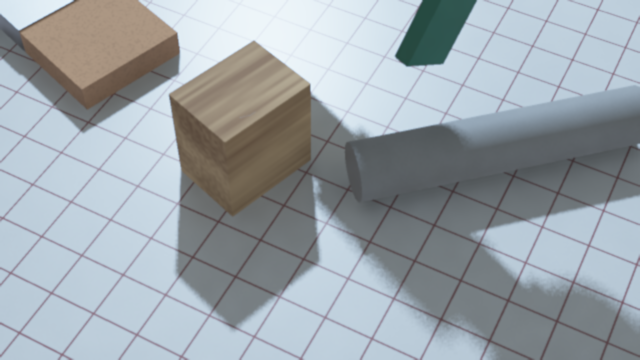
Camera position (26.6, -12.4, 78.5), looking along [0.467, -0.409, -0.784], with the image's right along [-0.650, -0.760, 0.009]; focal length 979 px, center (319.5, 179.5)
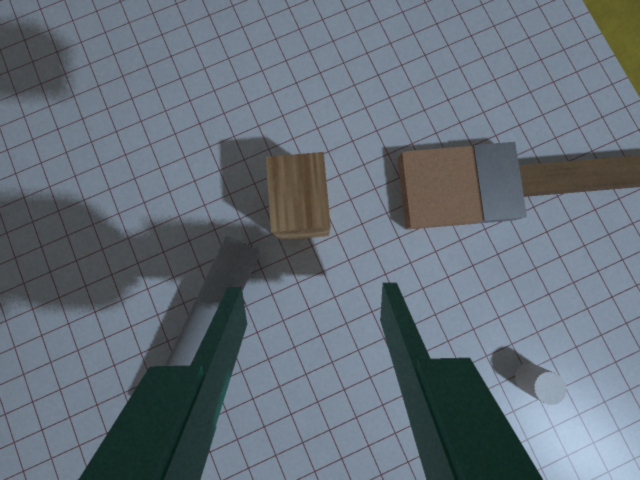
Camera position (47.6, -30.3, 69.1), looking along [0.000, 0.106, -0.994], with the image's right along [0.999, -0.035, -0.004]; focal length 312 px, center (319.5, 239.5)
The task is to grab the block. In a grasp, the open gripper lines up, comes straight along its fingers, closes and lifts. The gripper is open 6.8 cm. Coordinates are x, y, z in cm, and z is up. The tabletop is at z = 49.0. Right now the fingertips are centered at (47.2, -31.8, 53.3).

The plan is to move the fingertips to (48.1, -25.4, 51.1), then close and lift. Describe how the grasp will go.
It's held firmly, and lifts cleanly.
